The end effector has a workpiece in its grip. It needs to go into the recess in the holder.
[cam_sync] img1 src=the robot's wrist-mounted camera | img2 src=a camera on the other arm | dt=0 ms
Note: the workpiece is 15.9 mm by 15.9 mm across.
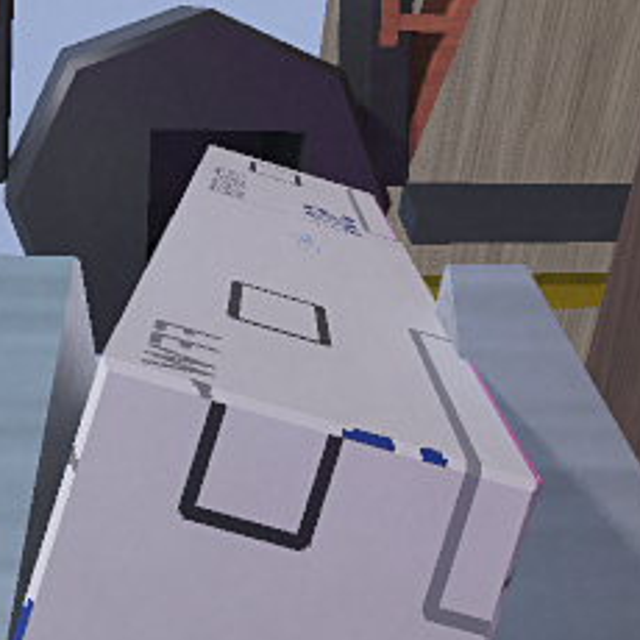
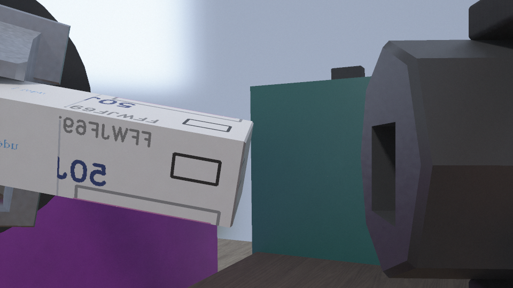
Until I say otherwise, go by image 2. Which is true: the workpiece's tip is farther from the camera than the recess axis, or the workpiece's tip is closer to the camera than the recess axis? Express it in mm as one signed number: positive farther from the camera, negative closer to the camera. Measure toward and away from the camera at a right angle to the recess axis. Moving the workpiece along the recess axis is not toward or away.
0
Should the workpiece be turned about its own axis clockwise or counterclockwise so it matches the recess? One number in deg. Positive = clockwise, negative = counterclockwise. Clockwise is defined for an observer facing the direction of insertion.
-15
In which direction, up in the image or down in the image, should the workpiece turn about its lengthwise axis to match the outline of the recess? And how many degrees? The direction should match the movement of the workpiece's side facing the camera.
Up, 15°
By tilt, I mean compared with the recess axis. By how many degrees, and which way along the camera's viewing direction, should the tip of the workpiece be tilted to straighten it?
2° toward the camera
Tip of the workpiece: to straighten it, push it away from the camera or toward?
Toward
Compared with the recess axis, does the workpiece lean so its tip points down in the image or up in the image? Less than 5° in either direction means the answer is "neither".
Down
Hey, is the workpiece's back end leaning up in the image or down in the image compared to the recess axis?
Up
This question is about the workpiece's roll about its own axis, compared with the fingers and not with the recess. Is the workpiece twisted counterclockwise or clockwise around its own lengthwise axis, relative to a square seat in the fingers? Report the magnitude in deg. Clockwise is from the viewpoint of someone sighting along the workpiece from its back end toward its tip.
Clockwise, 16°
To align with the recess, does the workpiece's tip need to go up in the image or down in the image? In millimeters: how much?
0 mm
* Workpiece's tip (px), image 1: (266, 250)
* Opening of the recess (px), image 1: (226, 207)
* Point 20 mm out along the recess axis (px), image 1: (255, 238)
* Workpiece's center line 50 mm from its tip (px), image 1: (262, 395)
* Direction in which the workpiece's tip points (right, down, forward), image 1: [-0.09, -0.04, 1.00]
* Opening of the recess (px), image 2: (382, 171)
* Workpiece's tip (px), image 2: (243, 171)
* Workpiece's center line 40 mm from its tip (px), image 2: (37, 133)
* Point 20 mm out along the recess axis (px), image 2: (273, 170)
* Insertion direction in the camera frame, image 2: [1.00, 0.00, -0.05]
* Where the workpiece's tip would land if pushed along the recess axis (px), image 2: (382, 171)
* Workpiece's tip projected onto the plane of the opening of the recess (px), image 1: (226, 207)
